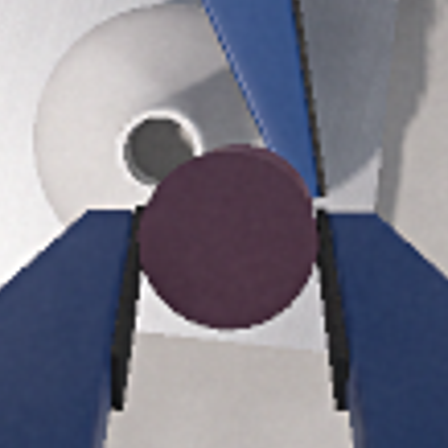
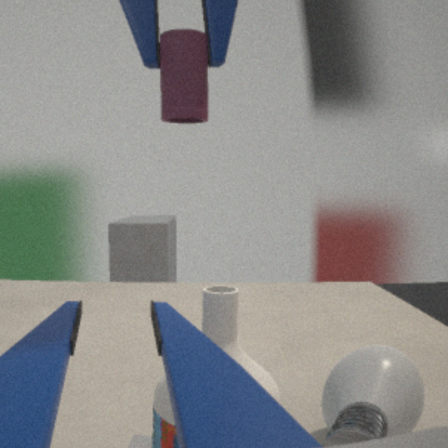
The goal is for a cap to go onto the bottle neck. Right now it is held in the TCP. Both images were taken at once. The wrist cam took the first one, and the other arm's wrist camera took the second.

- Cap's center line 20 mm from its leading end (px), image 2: [184, 65]
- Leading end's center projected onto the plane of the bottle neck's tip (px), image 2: [187, 286]
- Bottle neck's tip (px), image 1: [159, 152]
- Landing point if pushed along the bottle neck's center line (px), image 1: [237, 183]
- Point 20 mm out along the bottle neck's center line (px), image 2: [221, 231]

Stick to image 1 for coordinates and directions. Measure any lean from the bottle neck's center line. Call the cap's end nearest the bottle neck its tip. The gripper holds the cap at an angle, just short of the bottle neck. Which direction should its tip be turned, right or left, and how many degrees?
Left, 2 degrees

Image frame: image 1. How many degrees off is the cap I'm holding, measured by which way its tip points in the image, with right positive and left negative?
2°

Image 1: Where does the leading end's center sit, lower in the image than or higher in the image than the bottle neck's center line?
Lower
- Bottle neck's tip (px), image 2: [221, 289]
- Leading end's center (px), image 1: [239, 218]
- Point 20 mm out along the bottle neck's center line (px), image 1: [152, 159]
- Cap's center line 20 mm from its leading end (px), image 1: [232, 232]
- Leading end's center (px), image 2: [184, 120]
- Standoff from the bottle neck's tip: 58.8 mm

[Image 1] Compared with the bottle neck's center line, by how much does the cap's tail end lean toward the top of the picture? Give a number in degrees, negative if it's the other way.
1

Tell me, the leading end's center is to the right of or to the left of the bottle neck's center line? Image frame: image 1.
Right

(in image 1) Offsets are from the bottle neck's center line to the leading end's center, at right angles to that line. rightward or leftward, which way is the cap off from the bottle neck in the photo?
rightward

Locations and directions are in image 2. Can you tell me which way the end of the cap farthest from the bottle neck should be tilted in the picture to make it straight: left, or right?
Left

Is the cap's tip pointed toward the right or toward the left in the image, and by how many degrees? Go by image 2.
Toward the left, 2°
